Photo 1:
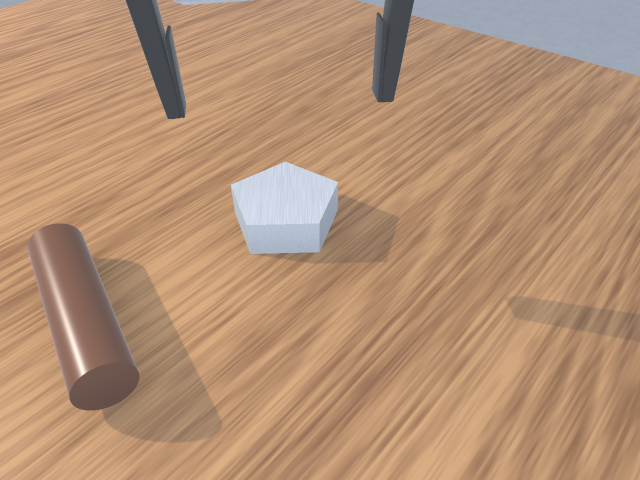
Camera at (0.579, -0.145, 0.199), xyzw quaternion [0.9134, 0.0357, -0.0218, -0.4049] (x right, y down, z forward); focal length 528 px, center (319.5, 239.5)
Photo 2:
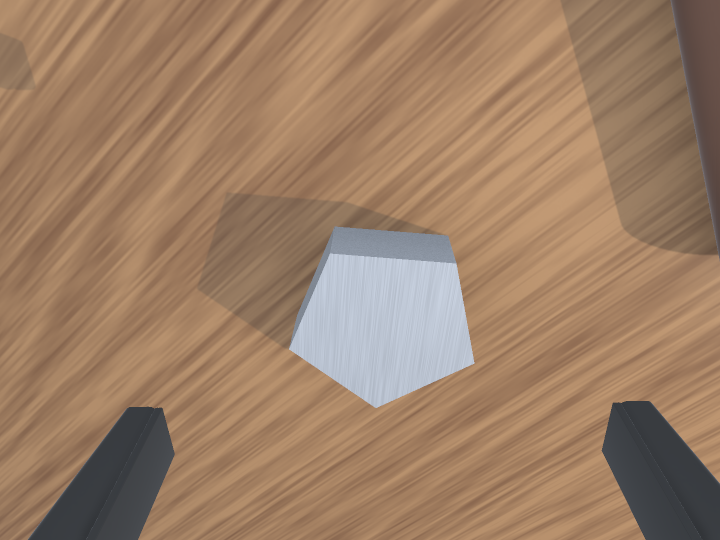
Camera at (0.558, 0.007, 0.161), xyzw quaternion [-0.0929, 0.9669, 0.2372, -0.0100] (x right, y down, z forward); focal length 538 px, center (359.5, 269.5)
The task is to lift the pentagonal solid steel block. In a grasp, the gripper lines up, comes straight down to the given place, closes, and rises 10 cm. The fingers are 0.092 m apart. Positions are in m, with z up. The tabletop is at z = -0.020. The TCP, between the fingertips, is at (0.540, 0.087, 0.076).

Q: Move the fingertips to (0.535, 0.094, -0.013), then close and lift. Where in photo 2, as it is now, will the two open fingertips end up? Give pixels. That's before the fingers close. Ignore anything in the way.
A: (264, 271) and (517, 266)

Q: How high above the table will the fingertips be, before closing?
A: 0.007 m

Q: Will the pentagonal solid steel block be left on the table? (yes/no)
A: no
